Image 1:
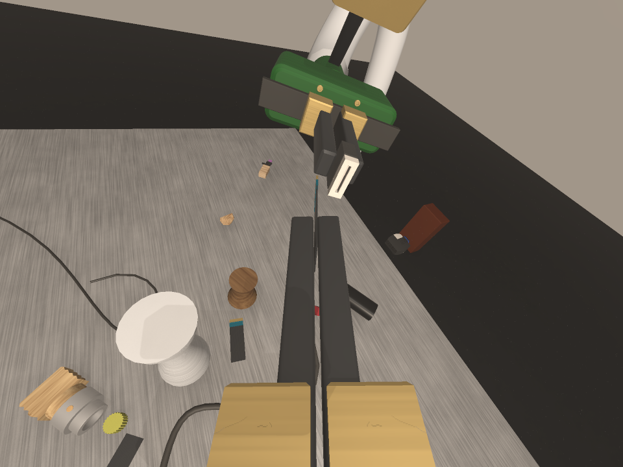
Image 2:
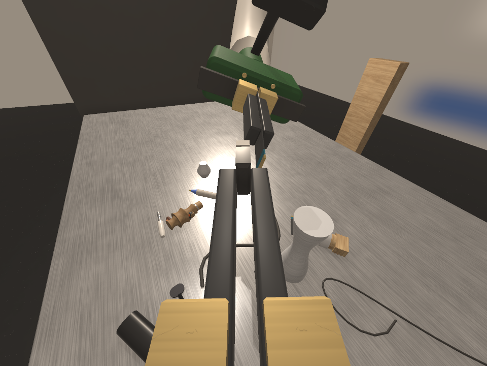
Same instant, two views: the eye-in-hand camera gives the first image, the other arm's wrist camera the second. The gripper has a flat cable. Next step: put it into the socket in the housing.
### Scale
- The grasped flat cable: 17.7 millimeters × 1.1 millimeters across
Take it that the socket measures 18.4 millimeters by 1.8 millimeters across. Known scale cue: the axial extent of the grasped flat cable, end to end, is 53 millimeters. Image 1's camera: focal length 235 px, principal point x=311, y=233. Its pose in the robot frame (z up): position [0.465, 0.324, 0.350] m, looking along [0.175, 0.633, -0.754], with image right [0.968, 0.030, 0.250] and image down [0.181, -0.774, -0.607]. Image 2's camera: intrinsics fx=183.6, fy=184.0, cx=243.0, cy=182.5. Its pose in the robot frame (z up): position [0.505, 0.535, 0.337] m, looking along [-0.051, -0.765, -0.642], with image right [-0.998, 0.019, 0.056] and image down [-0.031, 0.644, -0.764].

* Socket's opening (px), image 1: x=342, y=180
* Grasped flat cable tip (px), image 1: x=316, y=189
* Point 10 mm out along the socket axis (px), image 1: x=344, y=190
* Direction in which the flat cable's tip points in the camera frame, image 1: [0.02, -0.69, 0.72]
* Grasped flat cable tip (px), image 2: x=260, y=167
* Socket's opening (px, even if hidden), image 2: x=243, y=156
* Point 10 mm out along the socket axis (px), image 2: x=242, y=148
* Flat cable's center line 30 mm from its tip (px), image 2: x=258, y=142
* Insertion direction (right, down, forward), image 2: [0.01, 0.71, -0.71]
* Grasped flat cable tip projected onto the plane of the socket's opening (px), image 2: x=260, y=168
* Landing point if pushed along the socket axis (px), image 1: x=316, y=188
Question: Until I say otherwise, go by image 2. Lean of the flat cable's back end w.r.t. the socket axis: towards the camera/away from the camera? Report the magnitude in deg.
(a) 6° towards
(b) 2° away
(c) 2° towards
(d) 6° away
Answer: c
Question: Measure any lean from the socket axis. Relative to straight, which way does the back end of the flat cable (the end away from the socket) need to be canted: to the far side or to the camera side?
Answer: Far side
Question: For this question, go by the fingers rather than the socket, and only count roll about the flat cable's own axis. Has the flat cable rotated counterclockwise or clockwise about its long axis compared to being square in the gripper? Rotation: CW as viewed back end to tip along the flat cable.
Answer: Clockwise
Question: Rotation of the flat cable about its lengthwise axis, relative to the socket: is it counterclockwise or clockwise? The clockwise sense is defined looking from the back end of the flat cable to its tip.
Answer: Counterclockwise
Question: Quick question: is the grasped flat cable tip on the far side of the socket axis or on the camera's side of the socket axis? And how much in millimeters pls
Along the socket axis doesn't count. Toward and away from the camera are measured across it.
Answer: Far side, 11.0 mm
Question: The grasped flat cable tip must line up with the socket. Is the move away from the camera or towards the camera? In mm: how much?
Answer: Towards, 11.0 mm
